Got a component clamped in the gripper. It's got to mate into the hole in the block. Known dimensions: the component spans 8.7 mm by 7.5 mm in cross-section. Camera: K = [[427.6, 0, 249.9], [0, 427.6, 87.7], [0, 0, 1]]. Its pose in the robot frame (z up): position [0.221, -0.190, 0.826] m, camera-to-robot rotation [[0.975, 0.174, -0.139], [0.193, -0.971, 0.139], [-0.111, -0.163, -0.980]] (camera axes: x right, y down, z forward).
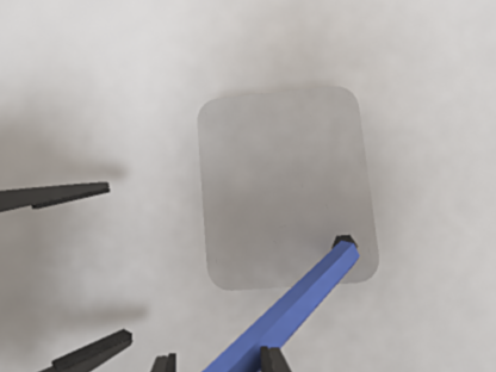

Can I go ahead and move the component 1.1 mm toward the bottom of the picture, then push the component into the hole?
No. That move goes the wrong way. Swing the component's back end 27 degrees right and 11 degrees toward the top of the picture, pivoting on its leading end. Roll it 8 degrees counterclockwise, as seen from its back end. Shift the component 1.1 mm toward the top of the picture. Then slide it straight in.

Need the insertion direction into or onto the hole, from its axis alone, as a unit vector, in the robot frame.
[0.00, 0.00, -1.00]

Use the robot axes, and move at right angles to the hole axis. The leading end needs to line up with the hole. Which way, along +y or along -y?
+y

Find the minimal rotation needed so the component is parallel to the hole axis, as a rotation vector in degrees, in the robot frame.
[-16, 25, 0]

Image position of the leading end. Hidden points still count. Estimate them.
[347, 253]

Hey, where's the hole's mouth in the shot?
[344, 247]

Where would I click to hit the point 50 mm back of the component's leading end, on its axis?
[272, 330]

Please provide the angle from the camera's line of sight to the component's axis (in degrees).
31 degrees

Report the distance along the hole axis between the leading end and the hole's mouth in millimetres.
Hard to tell from nearly end-on: roughly 0 to 9 mm. A look from the side would help.

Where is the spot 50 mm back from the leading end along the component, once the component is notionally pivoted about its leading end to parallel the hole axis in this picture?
[372, 301]

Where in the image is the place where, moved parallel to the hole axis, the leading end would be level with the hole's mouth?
[346, 250]

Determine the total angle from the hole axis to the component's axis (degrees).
29 degrees
